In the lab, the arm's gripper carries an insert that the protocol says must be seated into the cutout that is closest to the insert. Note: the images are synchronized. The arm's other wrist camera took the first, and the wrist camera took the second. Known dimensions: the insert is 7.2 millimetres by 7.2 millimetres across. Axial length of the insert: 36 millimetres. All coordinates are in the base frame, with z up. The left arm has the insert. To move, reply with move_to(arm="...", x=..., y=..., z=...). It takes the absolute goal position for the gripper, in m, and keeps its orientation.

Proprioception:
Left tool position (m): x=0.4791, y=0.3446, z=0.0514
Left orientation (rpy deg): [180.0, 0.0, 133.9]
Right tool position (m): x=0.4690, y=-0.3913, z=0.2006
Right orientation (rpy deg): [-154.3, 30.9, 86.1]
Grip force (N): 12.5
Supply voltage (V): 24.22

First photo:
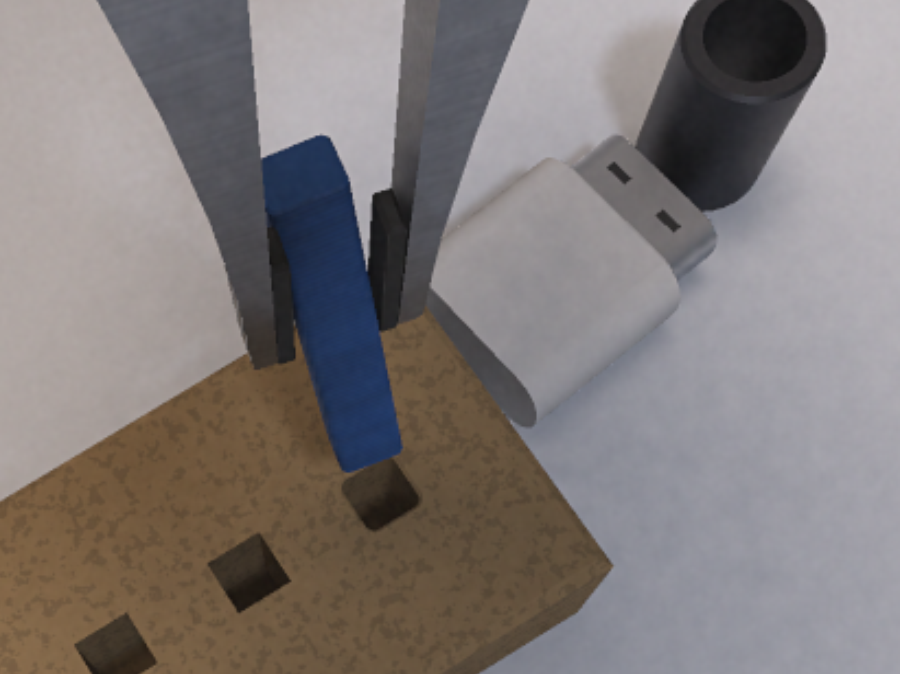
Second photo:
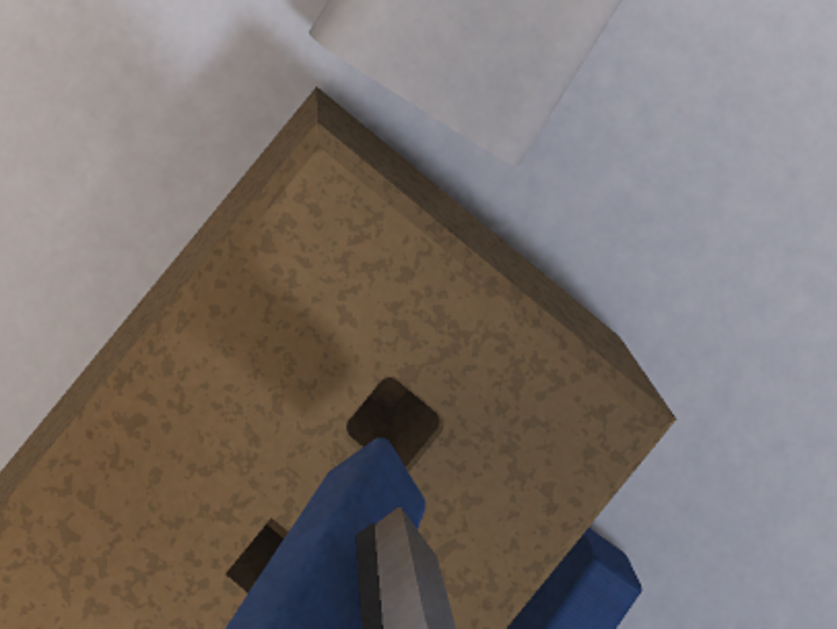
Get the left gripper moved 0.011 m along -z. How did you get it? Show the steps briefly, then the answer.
Now at x=0.4791, y=0.3446, z=0.0514
Move by x=0.0000, y=0.0000, z=-0.0110
x: 0.4791 + 0.0000 = 0.4791
y: 0.3446 + 0.0000 = 0.3446
z: 0.0514 - 0.0110 = 0.0404
Answer: move_to(arm="left", x=0.4791, y=0.3446, z=0.0404)
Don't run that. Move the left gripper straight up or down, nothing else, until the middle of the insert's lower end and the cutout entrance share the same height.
move_to(arm="left", x=0.4791, y=0.3446, z=0.0391)
